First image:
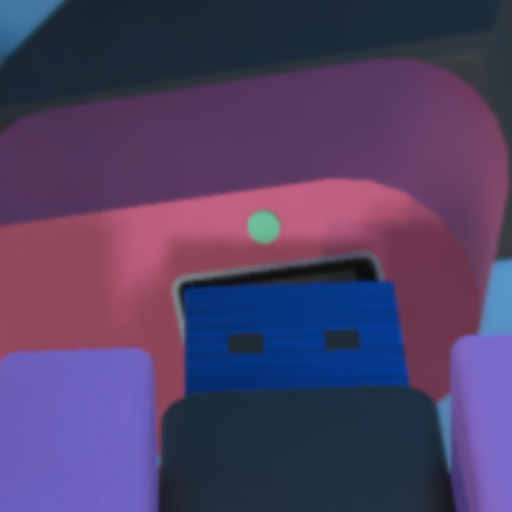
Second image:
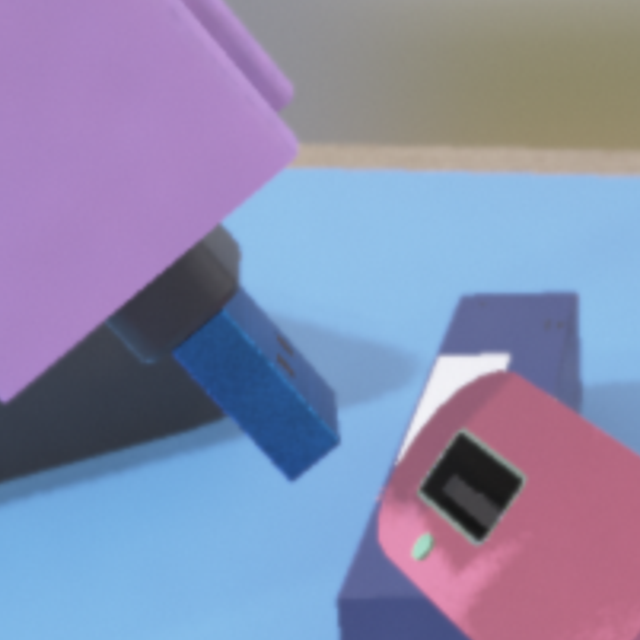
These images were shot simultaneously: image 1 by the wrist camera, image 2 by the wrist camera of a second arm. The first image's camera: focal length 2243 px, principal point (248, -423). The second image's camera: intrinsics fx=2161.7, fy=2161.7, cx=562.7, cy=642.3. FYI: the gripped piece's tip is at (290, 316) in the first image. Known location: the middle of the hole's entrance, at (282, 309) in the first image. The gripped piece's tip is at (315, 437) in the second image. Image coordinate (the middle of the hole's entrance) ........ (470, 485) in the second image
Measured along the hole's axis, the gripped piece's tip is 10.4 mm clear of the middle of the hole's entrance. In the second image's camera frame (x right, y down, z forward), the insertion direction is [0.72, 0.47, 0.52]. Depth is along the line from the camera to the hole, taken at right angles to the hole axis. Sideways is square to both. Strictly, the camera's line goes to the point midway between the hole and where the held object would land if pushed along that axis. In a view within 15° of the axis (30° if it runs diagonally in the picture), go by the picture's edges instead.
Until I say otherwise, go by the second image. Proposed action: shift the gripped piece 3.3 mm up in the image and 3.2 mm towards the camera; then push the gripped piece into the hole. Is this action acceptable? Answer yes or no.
No. Swing the gripped piece's tail end 14 degrees down in the image and 9 degrees towards the camera, pivoting on its tip. Turn it 11 degrees counterclockwise, as seen from its tail end. Then make that move, and slide it straight in.

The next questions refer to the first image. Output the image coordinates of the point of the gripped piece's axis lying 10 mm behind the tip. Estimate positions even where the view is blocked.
(298, 427)

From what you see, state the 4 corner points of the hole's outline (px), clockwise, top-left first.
(175, 281), (373, 254), (390, 337), (192, 362)

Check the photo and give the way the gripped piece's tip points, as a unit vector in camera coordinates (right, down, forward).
[-0.03, -0.27, 0.96]

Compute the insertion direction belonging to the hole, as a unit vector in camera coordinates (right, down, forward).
[0.18, -0.08, 0.98]

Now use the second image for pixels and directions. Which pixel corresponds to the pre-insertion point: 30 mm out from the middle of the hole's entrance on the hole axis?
(117, 243)

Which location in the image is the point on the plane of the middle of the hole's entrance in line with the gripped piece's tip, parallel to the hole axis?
(427, 513)

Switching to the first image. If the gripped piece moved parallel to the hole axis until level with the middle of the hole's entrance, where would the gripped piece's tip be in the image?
(317, 249)
